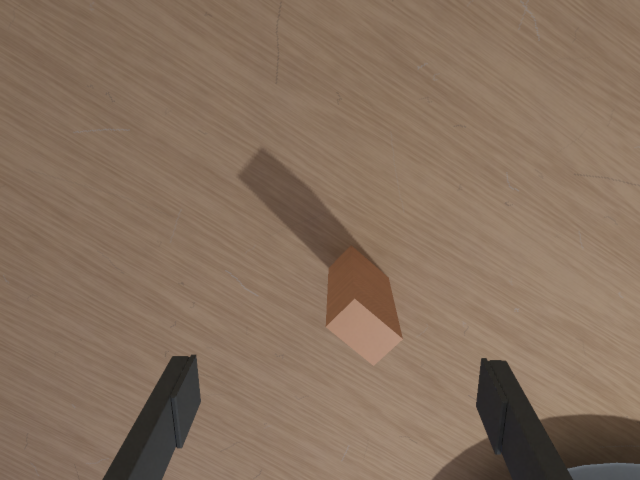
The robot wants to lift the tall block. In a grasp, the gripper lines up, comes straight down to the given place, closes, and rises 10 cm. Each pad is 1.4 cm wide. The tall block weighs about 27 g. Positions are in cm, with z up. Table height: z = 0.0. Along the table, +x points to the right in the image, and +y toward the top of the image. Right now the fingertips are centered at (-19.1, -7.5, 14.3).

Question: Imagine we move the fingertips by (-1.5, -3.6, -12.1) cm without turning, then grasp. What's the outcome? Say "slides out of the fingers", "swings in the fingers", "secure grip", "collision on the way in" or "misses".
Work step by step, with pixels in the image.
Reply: Open fingertips: (238, 297) and (376, 299)
Their height above the table: 2.2 cm
Way in: a finger hits the tall block at (384, 328).
Answer: collision on the way in
